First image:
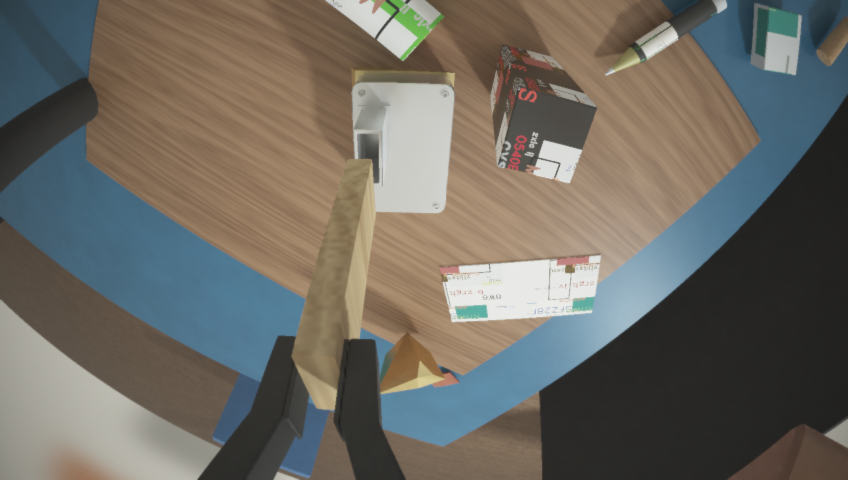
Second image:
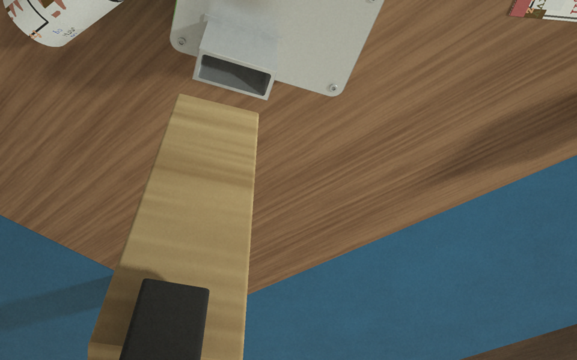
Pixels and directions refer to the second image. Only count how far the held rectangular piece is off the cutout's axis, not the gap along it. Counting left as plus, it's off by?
3.8 mm

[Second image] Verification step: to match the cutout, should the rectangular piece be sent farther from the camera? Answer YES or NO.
YES

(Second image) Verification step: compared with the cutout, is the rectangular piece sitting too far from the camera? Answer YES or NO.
NO

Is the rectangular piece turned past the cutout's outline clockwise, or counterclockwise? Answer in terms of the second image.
counterclockwise
